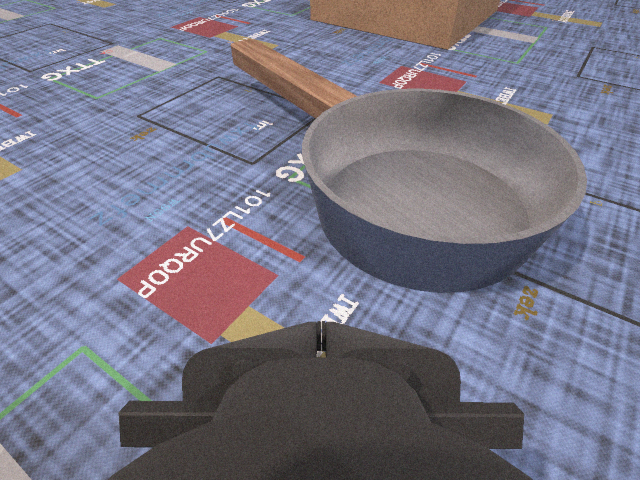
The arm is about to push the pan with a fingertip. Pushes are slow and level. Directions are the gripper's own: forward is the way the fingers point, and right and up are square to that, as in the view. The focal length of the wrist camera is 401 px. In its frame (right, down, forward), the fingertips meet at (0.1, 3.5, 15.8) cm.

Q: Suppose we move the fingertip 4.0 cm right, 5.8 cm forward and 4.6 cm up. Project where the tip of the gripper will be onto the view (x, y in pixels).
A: (398, 207)

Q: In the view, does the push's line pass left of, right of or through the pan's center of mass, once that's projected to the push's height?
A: Through it

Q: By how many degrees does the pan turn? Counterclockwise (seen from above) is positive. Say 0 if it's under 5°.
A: 0

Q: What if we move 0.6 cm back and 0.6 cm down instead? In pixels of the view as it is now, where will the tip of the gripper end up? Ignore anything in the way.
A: (321, 349)
